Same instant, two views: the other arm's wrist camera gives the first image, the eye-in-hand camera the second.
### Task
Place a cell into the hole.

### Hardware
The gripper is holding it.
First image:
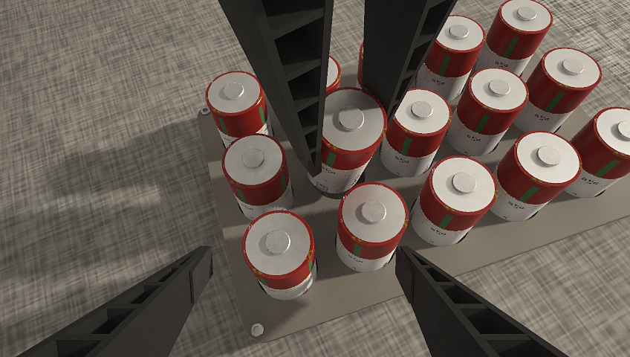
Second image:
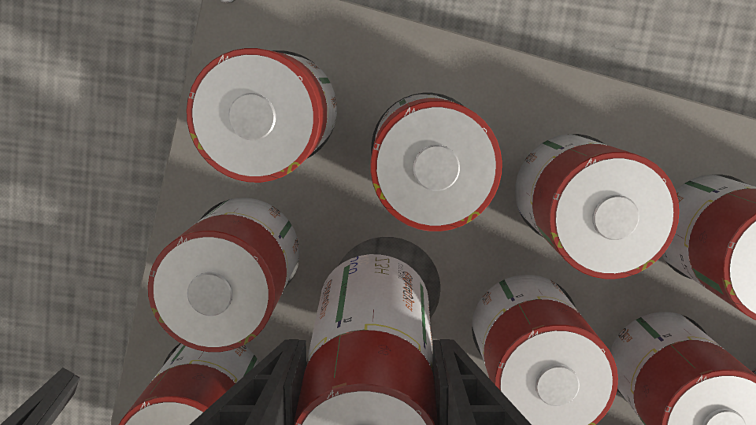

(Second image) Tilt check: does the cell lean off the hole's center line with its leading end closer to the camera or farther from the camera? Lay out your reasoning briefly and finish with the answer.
Leading end at x=374, y=301
30 mm back along its center line: x=369, y=377
If it were straight, that would be at x=371, y=349
The difference has a component of 28.9 px farther from the camera
At about 4.69 px/mm, that's 28.9 / 4.69 = 6.2 mm
Its tail end leans asin(6.2 / 30) = 12° that way, so its leading end points closer to the camera
=> Closer

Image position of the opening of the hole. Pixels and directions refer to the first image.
x=337, y=174

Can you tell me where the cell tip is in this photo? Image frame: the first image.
x=333, y=166

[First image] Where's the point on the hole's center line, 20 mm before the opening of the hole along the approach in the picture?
x=338, y=152

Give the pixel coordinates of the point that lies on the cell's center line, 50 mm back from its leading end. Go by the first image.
x=350, y=119

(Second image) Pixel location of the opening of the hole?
x=386, y=289

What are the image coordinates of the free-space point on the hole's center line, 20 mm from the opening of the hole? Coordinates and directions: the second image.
x=386, y=315

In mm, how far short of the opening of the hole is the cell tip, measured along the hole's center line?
10.2 mm

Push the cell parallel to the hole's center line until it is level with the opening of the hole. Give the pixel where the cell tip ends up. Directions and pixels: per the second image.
x=375, y=289

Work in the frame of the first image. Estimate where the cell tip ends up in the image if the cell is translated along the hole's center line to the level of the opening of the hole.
x=332, y=177
